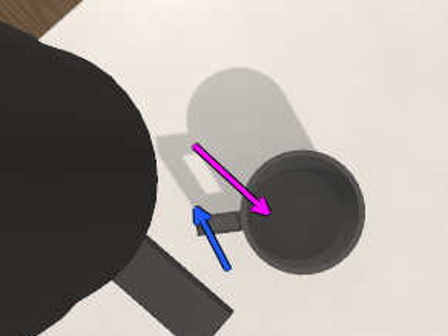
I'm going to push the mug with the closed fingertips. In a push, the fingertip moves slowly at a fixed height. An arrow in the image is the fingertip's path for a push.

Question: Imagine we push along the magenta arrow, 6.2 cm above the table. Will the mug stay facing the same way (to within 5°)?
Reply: No.
